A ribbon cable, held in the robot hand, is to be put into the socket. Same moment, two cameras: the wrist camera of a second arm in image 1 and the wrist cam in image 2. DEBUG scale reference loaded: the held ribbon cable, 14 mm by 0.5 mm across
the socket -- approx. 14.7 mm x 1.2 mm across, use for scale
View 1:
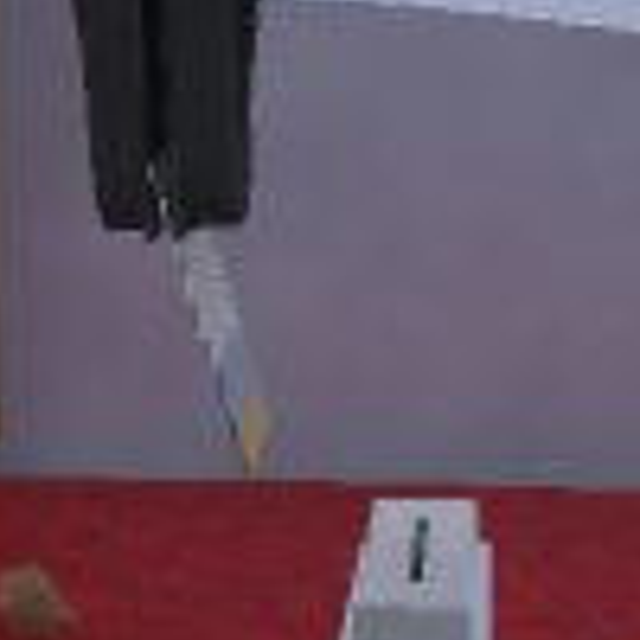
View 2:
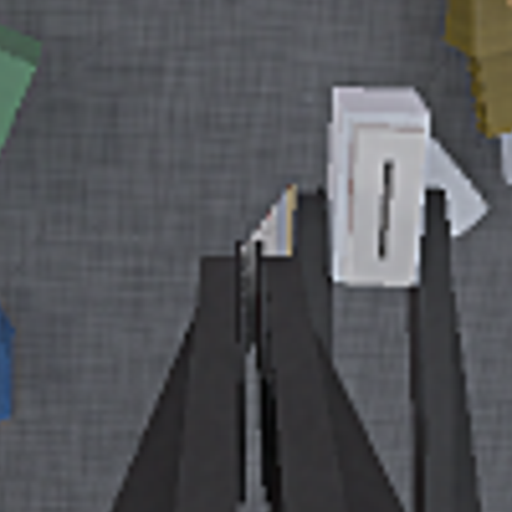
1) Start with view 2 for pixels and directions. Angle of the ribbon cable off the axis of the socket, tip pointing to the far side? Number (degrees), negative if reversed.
+4

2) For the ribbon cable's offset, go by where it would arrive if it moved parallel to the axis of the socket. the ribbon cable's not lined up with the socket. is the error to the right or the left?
to the left

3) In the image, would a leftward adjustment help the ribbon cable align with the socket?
No

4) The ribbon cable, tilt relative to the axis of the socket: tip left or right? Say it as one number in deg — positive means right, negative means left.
+13

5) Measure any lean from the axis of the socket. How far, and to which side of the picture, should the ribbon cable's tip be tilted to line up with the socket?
13° to the left

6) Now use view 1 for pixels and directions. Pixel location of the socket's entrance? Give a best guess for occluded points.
(418, 547)

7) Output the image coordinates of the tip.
(259, 448)

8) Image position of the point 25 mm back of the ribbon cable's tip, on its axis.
(175, 184)

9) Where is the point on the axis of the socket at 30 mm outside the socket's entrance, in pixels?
(416, 227)

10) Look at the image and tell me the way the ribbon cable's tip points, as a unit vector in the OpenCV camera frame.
[0.26, 0.85, 0.46]

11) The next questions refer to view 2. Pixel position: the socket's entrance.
(385, 210)

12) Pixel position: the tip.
(291, 233)

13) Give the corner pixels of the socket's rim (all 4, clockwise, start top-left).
(385, 162), (393, 162), (385, 258), (378, 257)

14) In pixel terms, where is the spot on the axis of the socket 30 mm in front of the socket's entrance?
(415, 285)

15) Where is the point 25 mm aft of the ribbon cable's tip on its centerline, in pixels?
(248, 298)

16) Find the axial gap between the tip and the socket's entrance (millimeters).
9.9 mm

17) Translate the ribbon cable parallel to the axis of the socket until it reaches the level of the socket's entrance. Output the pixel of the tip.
(287, 211)

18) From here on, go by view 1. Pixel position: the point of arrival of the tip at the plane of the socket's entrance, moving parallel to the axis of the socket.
(264, 547)

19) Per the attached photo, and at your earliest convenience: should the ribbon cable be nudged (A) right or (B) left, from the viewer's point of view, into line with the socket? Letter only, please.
A

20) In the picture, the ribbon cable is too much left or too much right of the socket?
Too much left

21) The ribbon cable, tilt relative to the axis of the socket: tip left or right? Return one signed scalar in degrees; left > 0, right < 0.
-14
